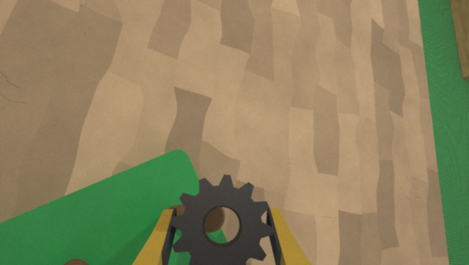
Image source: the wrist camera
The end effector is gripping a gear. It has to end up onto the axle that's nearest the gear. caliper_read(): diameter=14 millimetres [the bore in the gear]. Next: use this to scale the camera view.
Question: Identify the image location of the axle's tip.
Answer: (212, 216)
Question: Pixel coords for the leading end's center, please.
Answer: (221, 224)
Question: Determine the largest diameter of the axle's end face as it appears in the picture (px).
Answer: 24
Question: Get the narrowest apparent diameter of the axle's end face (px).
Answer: 22
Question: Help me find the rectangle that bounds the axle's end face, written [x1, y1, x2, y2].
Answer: [201, 204, 223, 228]
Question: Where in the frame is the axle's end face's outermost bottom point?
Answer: (211, 228)
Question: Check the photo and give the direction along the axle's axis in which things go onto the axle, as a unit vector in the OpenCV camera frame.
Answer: [-0.45, 0.25, 0.86]
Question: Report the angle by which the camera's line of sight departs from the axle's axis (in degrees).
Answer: 23
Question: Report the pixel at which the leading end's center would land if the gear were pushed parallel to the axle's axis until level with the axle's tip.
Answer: (213, 224)
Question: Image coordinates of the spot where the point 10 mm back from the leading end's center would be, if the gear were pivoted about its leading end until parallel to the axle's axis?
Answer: (233, 225)
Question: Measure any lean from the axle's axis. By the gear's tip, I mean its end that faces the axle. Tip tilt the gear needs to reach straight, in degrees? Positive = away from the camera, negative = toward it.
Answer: -24°
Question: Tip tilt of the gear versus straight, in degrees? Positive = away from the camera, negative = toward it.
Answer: +24°
